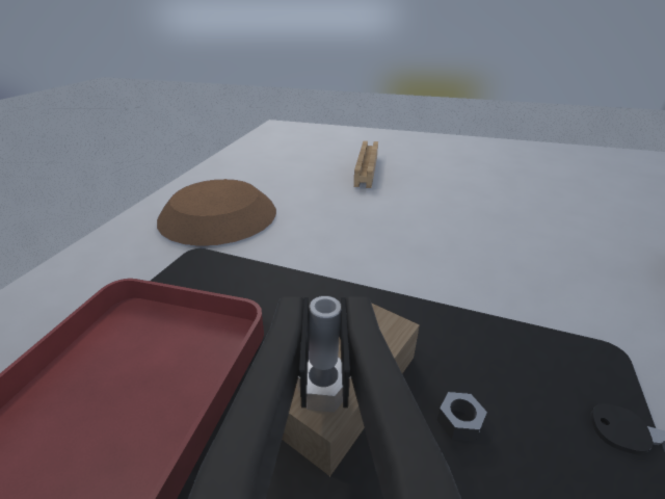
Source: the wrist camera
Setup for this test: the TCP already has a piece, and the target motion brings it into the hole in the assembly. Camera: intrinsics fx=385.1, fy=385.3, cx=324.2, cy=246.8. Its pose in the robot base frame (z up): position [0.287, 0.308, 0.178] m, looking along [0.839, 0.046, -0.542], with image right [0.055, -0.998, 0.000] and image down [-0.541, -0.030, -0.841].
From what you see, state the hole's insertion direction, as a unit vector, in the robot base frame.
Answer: [0.00, 0.00, -1.00]
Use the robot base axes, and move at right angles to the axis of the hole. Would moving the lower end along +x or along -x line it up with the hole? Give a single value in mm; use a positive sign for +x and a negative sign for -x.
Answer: 1.6
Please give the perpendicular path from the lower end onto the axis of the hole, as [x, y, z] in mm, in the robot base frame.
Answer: [1.6, 0.1, 0.0]
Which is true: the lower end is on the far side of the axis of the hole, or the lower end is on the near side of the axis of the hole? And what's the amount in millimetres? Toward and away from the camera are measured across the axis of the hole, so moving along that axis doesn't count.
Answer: 1.6 mm to the near side
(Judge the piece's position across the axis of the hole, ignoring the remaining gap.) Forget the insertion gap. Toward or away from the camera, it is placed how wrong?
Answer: Too much toward the camera
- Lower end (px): (323,358)
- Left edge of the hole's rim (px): (308,374)
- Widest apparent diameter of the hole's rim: 30 px
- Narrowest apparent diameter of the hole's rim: 25 px
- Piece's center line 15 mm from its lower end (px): (324,332)
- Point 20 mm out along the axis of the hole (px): (323,342)
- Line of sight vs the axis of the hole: 39°
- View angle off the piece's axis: 41°
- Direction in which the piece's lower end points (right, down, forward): [-0.03, 0.84, 0.54]
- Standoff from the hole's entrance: 12.4 mm
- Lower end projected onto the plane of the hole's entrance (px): (323,377)
